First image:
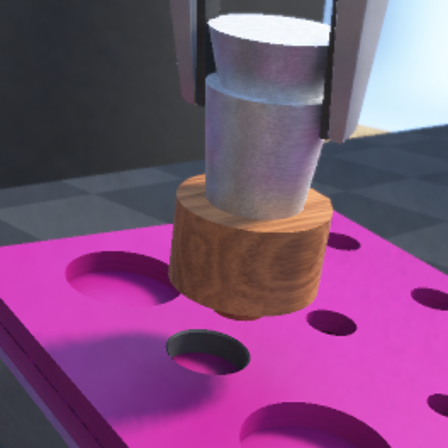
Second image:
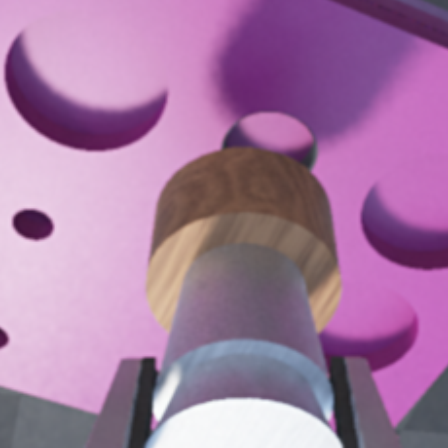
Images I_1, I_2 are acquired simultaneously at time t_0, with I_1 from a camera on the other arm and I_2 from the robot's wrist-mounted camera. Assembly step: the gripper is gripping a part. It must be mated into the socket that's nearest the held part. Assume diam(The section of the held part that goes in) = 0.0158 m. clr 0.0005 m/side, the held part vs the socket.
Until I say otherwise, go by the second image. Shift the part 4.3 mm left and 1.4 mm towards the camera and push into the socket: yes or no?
No. That move goes the wrong way. Move the part 4.3 mm right and 1.4 mm towards the camera. Then slide it straight in.

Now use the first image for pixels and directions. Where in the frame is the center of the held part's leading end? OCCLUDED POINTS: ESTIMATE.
[238, 306]

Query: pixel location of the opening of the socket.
[208, 351]

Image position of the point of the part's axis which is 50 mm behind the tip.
[275, 56]

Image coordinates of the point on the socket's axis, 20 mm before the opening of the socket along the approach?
[223, 265]

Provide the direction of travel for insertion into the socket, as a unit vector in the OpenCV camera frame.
[-0.12, 0.88, 0.45]

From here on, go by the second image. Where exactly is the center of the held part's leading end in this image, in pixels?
[243, 198]

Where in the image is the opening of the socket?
[269, 152]

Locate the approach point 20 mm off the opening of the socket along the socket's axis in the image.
[268, 223]

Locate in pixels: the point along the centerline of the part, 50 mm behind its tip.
[243, 437]

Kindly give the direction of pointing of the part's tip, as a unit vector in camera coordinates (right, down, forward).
[0.00, -0.57, 0.82]

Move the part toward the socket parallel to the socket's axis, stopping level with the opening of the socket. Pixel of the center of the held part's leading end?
[245, 158]

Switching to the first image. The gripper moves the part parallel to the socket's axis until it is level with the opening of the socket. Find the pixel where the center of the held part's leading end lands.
[229, 356]
